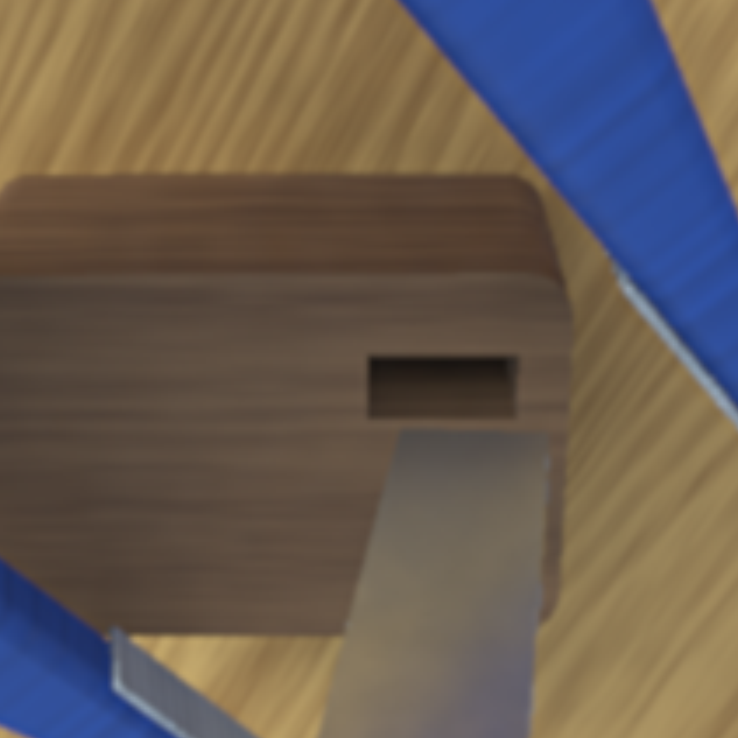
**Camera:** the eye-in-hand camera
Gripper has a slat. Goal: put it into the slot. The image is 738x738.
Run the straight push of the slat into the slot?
Not yet. Tilt the slat's rear end 6° right and 3° to the far side, pivoting on its leading end. Shift the slat 0.26 cm left and 0.40 cm to the near side. Then slide it straight in.

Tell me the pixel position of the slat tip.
(474, 458)

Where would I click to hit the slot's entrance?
(442, 387)

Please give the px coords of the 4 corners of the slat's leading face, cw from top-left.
(400, 427), (549, 431), (547, 490), (400, 485)

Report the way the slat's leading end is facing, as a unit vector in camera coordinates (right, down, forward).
[0.09, -0.50, 0.86]

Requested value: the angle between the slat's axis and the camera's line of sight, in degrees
20°

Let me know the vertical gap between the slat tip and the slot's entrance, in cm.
1.14 cm

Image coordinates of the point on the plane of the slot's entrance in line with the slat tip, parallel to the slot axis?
(469, 419)

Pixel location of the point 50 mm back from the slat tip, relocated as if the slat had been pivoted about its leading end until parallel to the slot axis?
(502, 689)
